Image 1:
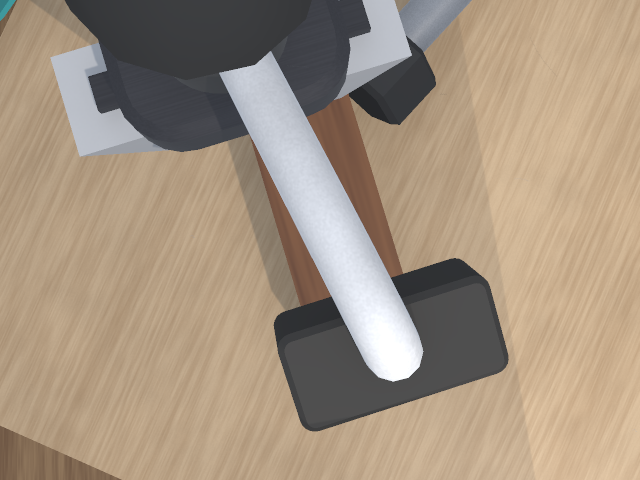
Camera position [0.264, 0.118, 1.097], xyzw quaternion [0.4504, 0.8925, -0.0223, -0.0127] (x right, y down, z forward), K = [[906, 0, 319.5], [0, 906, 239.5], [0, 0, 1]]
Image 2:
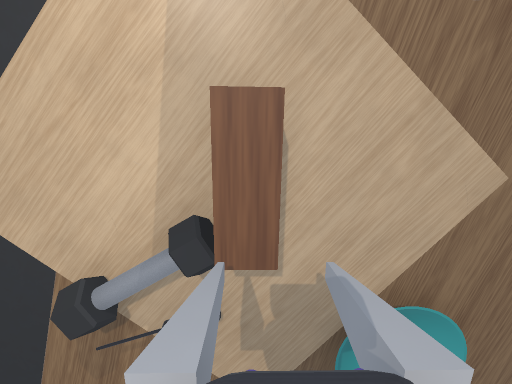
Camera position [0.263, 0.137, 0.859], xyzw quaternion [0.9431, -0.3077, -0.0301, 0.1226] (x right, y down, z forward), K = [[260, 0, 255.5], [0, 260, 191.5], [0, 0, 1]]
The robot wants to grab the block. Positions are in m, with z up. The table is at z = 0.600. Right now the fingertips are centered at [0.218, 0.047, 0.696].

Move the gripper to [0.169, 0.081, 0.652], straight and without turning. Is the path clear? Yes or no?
No

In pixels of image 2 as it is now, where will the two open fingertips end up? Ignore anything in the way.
[160, 245] and [242, 245]

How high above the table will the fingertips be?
0.052 m

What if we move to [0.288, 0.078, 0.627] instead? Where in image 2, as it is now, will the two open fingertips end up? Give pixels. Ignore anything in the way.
[272, 161] and [351, 162]

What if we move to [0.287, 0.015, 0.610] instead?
[306, 210] and [375, 210]
